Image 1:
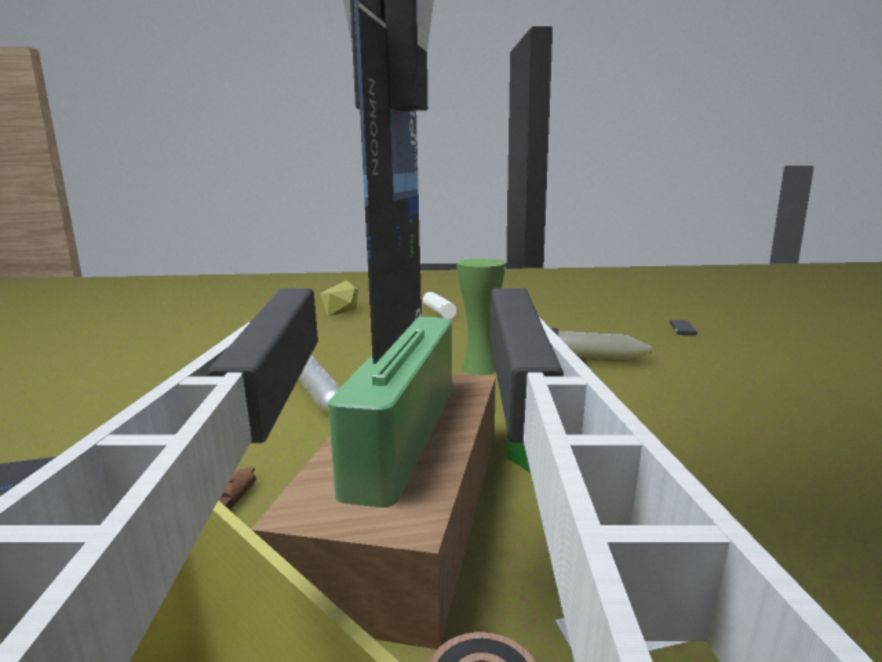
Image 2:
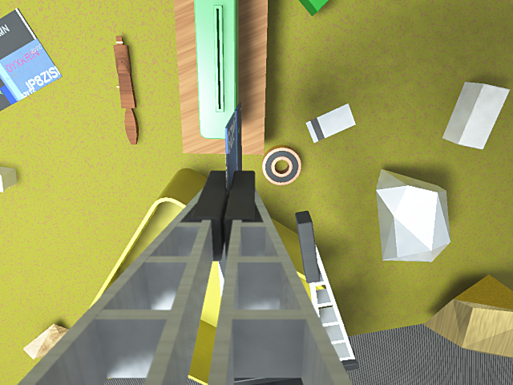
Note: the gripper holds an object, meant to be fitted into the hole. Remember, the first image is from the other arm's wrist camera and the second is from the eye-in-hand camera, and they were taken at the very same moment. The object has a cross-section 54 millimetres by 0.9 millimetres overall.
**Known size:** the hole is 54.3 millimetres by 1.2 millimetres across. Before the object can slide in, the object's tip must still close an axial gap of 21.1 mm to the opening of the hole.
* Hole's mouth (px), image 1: (400, 349)
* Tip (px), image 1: (400, 335)
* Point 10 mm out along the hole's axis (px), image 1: (400, 325)
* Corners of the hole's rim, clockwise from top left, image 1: (415, 330), (418, 331), (382, 373), (379, 372)
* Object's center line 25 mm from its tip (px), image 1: (397, 254)
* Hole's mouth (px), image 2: (218, 61)
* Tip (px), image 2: (241, 150)
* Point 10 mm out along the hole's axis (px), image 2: (216, 61)
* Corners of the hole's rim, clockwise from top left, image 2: (216, 10), (218, 10), (220, 107), (218, 107)
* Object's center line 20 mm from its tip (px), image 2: (239, 159)
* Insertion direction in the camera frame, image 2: [0.00, -0.36, 0.93]
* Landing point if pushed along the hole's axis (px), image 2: (242, 142)
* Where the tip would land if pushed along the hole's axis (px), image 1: (402, 399)

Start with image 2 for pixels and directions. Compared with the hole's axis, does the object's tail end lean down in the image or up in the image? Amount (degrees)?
0.8 deg up

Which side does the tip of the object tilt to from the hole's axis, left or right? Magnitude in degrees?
0.4 deg right

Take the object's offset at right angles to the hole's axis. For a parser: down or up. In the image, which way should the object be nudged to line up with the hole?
up
